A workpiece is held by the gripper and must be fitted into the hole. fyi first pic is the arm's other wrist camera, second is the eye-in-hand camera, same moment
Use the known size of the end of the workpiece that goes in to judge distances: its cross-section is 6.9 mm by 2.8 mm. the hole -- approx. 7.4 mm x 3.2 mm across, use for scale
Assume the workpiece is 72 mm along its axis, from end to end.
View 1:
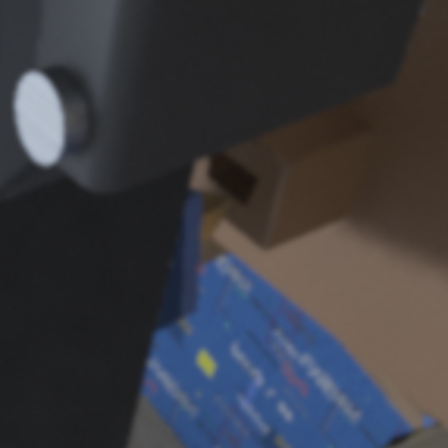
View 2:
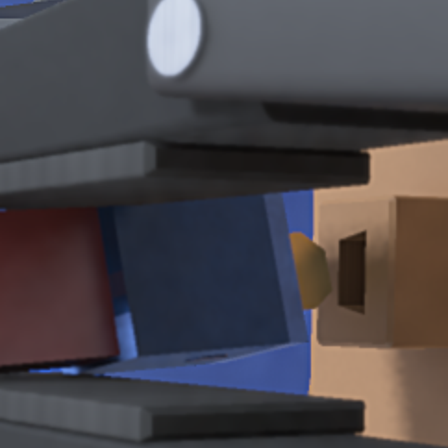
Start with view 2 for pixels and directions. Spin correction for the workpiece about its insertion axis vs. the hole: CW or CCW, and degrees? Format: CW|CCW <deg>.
CW 12

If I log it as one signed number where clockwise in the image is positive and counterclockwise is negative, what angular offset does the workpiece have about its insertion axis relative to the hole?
-12°

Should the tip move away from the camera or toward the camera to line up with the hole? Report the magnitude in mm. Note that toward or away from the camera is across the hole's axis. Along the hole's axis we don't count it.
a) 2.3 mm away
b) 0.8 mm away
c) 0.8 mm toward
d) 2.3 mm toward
d

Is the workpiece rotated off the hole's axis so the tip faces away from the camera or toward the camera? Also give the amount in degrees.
0°

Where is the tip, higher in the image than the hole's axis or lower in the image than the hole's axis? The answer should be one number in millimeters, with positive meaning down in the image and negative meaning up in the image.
0.0

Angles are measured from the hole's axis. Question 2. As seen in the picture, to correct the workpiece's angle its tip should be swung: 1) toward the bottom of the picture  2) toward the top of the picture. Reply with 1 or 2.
1

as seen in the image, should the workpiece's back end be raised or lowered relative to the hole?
it should be raised.
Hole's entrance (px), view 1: [229, 175]
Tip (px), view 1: [215, 202]
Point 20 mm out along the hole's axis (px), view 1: [50, 246]
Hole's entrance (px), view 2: [351, 272]
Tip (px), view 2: [322, 272]
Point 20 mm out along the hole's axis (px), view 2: [163, 270]
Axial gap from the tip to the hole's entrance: 1.1 mm
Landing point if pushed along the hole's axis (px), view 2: [332, 272]
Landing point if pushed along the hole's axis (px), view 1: [224, 199]

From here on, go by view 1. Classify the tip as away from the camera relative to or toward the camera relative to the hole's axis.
Away

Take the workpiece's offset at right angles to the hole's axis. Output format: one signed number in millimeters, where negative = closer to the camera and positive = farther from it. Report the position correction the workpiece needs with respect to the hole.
-1.5
